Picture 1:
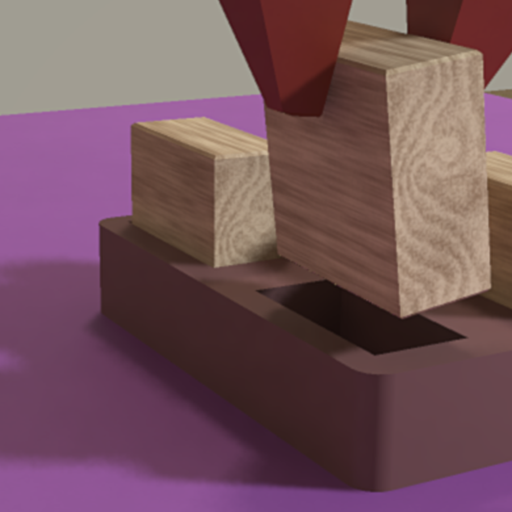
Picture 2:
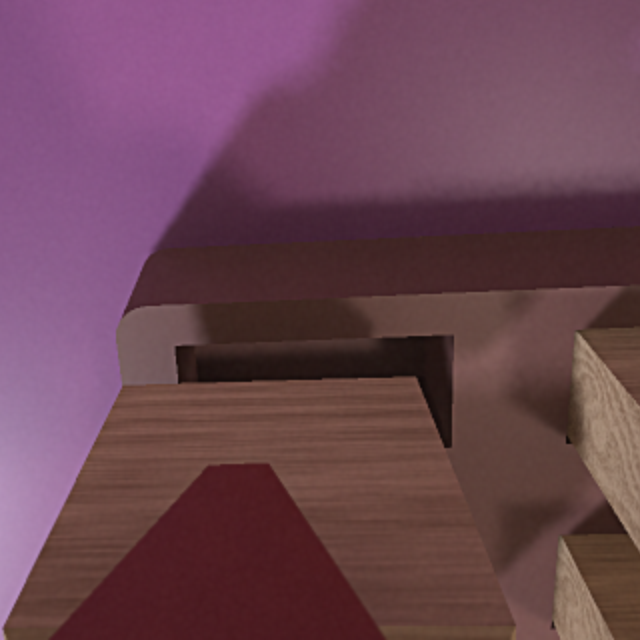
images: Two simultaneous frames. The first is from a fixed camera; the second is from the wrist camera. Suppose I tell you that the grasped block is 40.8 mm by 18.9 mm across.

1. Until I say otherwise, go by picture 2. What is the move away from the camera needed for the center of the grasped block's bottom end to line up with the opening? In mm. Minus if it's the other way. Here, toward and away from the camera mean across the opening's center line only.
0.0

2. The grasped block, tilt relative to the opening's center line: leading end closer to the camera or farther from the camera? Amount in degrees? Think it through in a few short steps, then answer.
If it were straight, the grasped block would be seen about 39° from end-on
It's seen about 31° from end-on
Its rear end leans 39 - 31 = 8° closer to the camera, so its leading end points farther from the camera
Answer: farther, 8°

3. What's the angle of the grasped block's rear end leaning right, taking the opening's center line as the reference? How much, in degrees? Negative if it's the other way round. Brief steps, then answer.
Leading end at (271, 441)
10 mm back along its center line: (269, 485)
If it were straight, that would be at (271, 494)
The difference has a component of 1.3 px left
At about 7.83 px/mm, that's 1.3 / 7.83 = 0.2 mm
Its rear end leans asin(0.2 / 10) = 1° that way, so its leading end points right
Answer: -1
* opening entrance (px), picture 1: (356, 313)
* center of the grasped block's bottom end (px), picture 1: (379, 273)
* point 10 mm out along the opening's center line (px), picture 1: (358, 261)
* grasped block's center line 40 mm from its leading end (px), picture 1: (364, 55)
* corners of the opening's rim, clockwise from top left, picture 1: (254, 290), (341, 277), (468, 337), (374, 355)
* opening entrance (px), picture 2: (315, 397)
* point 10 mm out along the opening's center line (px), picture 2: (319, 441)
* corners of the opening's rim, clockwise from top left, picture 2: (174, 345), (454, 334), (451, 448), (186, 456)
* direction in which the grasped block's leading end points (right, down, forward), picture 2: [0.06, -0.15, 0.99]
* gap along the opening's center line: 9.5 mm
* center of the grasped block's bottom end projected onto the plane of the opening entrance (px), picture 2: (270, 399)
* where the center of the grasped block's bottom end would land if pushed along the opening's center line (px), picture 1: (377, 323)
